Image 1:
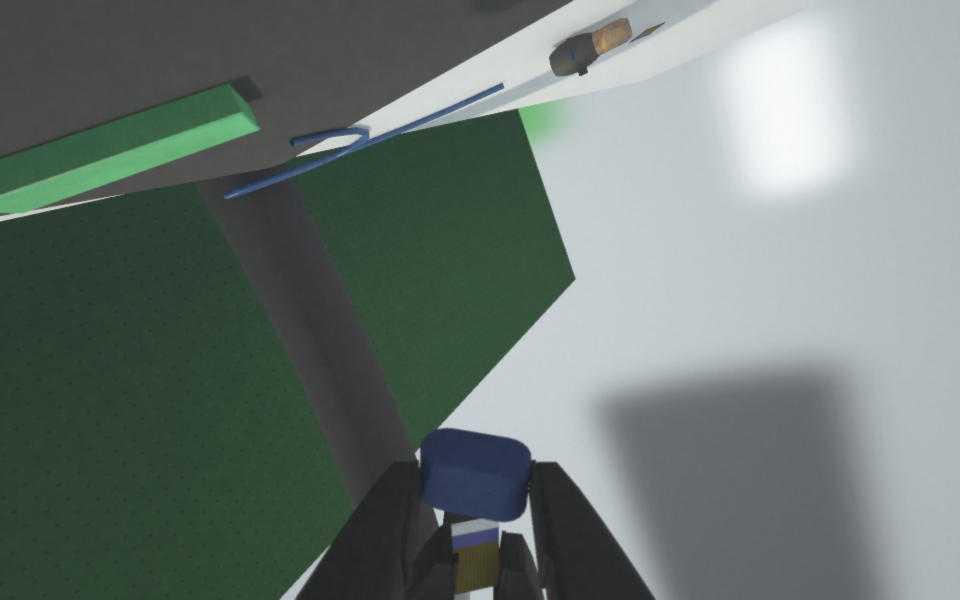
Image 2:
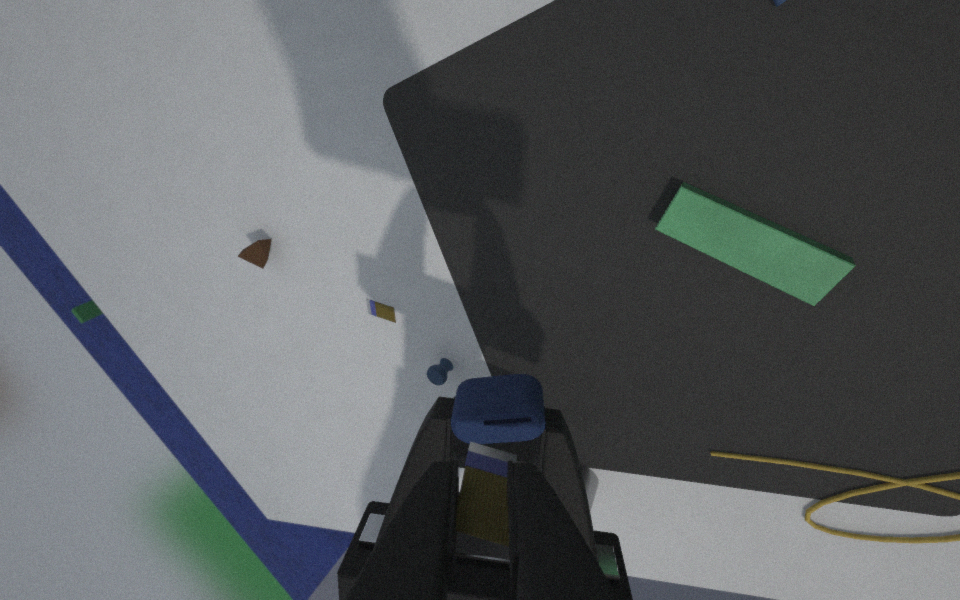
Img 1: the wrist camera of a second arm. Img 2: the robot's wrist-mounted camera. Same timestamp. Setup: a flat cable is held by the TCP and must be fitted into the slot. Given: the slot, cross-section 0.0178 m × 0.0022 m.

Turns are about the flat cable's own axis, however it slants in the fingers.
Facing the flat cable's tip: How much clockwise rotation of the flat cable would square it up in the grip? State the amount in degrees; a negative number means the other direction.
13.9
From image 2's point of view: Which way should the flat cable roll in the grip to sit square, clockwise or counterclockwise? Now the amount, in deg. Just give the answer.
counterclockwise, 13.9°
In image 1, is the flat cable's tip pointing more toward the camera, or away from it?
toward
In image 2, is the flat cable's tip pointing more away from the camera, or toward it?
away
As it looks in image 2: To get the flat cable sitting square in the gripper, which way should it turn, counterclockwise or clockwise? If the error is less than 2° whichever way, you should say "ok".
counterclockwise
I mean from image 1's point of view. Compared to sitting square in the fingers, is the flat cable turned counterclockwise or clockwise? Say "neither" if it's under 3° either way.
counterclockwise
